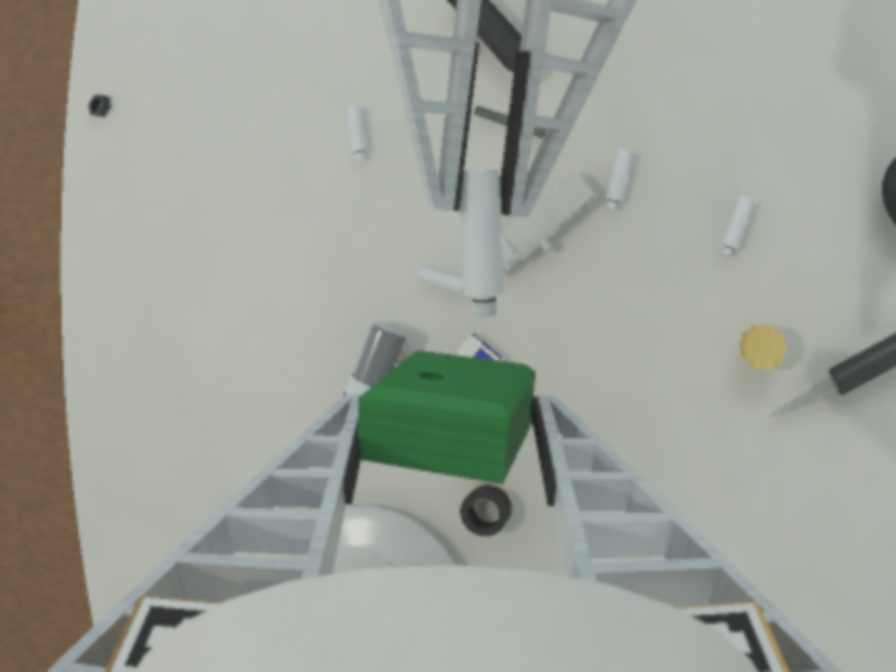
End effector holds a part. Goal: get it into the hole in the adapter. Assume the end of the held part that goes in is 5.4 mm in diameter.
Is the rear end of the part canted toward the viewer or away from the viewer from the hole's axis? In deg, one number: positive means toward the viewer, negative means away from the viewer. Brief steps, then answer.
If it were straight, the part would be seen about 77° from end-on
It's seen about 78° from end-on
Its rear end leans 78 - 77 = 1° away from the viewer, so its leading end points toward the viewer
=> -1
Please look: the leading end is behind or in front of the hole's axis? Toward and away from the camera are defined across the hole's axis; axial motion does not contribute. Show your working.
Leading end at [484, 314], hole at [432, 374]
Gap along the axis ≈ 11.9 mm
Pushed straight in, it lands at [481, 366]
Its miss has a component of 11.1 px away from the viewer
Scale that way ≈ 1.37 px/mm
Offset = 11.1 / 1.37 = 8.1 mm
=> Behind
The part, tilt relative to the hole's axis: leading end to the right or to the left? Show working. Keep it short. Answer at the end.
Leading end at [484, 314]
30 mm back along its center line: [478, 176]
If it were straight, that would be at [493, 176]
The difference has a component of 15.2 px to the left
At about 4.76 px/mm, that's 15.2 / 4.76 = 3.2 mm
Its rear end leans asin(3.2 / 30) = 6° that way, so its leading end points to the right
=> Right
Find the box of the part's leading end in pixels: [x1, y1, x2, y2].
[472, 312, 497, 317]
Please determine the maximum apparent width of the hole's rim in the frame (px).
27
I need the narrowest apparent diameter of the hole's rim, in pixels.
8
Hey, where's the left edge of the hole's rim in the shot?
[418, 374]
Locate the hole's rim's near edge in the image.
[431, 379]
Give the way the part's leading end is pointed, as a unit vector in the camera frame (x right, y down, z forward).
[0.05, 0.95, 0.31]
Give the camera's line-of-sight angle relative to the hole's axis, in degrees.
72
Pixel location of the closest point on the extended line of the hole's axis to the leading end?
[434, 320]
